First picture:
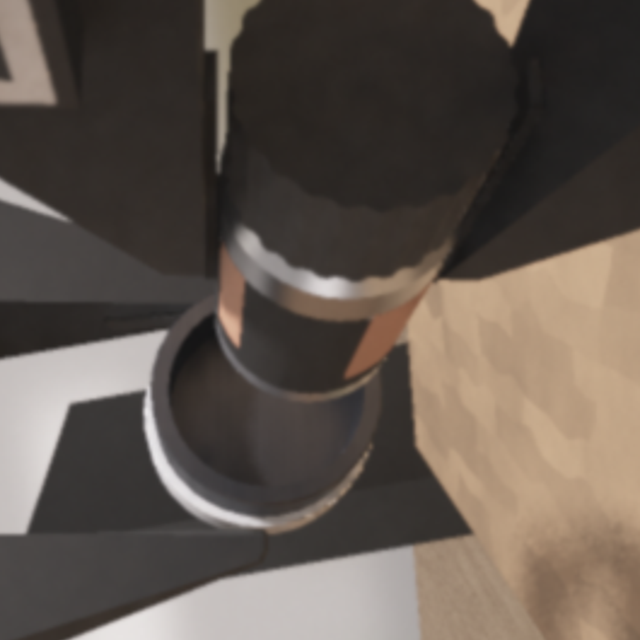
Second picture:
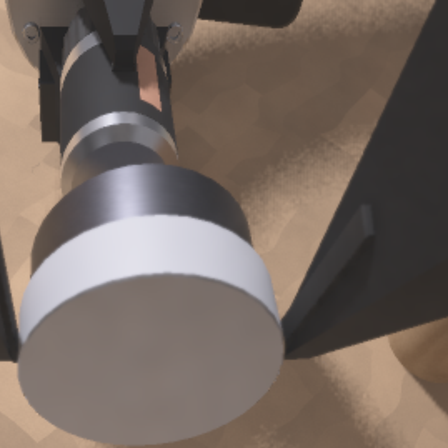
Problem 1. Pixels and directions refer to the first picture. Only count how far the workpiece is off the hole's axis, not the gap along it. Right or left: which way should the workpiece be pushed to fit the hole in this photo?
It should be pushed to the left.
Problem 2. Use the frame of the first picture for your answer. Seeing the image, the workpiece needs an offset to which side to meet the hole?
The left
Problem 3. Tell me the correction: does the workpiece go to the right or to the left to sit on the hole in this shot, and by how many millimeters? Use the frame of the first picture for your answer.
To the left, 2 millimeters
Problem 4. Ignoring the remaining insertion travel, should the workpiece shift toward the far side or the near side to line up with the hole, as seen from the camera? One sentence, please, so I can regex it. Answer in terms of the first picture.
It should shift toward the near side.
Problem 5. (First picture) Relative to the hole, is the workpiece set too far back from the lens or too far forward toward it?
Too far back from the lens, 3 mm.
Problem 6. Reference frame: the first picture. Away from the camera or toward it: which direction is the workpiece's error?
Away from the camera.
